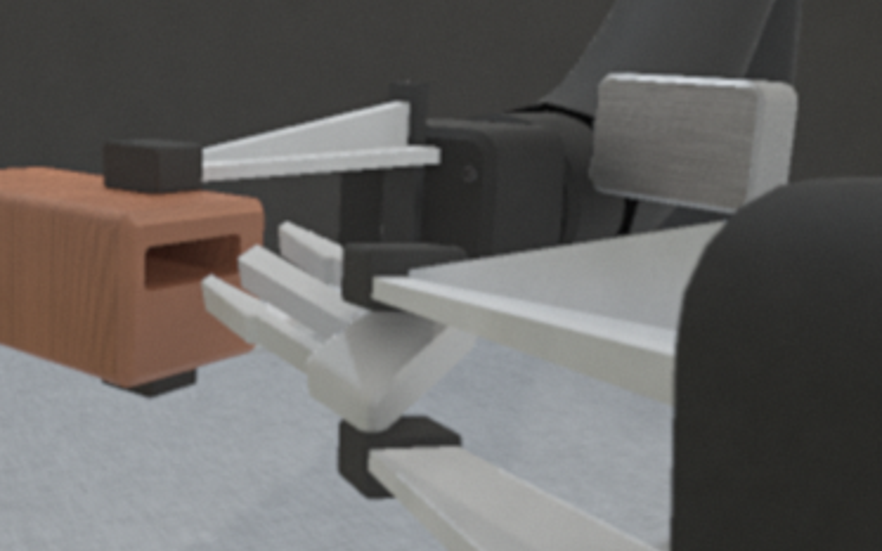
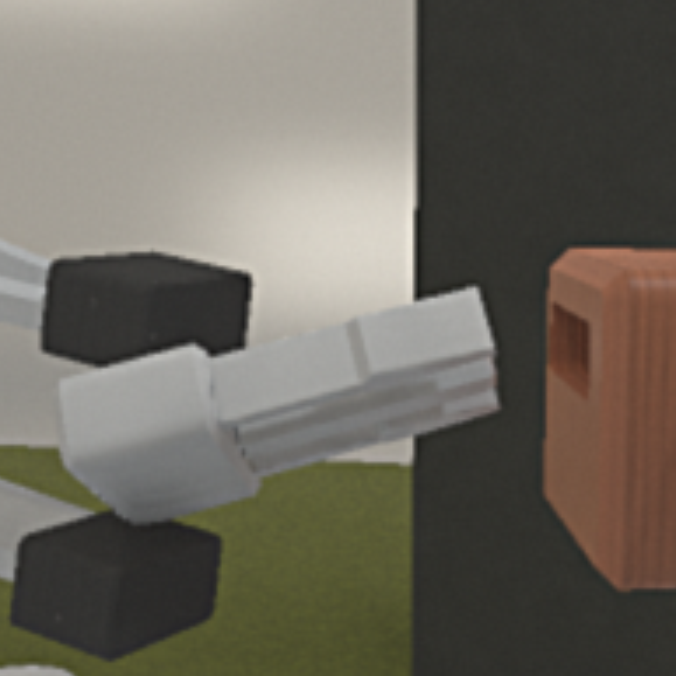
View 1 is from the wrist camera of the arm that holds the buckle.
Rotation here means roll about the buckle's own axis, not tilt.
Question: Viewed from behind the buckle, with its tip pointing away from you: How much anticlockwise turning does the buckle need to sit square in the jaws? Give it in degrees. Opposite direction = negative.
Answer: -32

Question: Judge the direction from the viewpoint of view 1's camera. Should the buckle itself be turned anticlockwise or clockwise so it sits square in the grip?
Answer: clockwise
